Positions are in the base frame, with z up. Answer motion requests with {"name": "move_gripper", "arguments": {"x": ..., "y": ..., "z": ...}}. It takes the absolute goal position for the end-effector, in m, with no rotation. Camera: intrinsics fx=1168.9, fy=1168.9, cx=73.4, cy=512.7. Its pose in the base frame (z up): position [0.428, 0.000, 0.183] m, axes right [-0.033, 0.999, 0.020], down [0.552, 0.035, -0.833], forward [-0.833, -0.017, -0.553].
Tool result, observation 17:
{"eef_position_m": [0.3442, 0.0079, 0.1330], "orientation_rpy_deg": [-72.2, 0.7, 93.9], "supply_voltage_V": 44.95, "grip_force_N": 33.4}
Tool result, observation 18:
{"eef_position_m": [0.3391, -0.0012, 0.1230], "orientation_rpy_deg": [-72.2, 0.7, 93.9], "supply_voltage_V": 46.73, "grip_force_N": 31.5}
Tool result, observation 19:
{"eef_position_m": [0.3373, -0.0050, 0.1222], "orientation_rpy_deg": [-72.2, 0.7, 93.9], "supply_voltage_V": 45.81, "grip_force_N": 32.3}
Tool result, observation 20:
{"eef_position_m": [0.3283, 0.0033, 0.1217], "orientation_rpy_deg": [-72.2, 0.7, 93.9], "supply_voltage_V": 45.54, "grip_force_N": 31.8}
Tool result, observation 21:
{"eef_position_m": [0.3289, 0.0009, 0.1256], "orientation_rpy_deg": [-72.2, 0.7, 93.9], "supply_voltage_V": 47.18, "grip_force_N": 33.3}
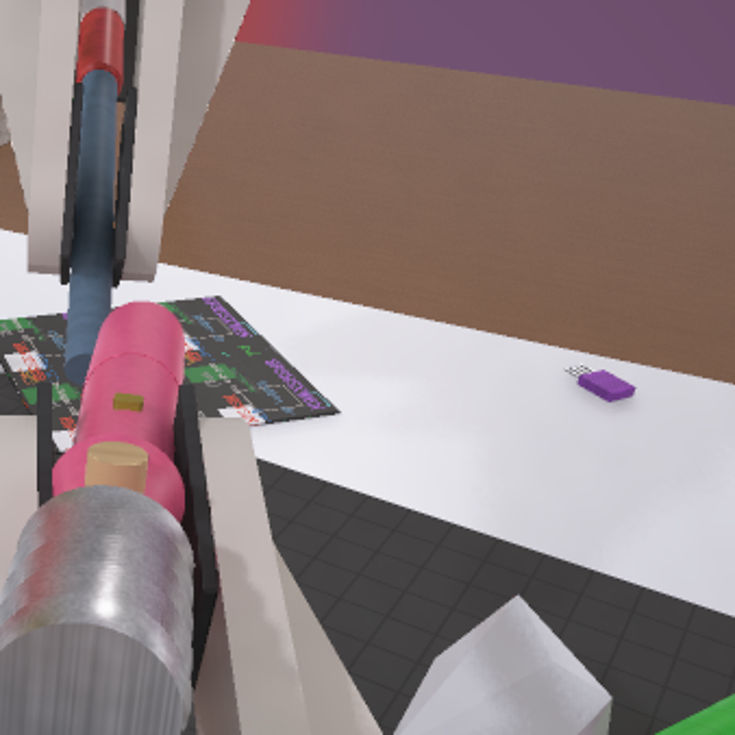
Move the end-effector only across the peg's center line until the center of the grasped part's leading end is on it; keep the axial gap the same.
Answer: {"name": "move_gripper", "arguments": {"x": 0.3265, "y": -0.0058, "z": 0.1183}}

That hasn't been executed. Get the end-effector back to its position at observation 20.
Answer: {"name": "move_gripper", "arguments": {"x": 0.3283, "y": 0.0033, "z": 0.1217}}

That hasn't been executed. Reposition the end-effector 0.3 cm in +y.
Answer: {"name": "move_gripper", "arguments": {"x": 0.3289, "y": 0.0039, "z": 0.1256}}
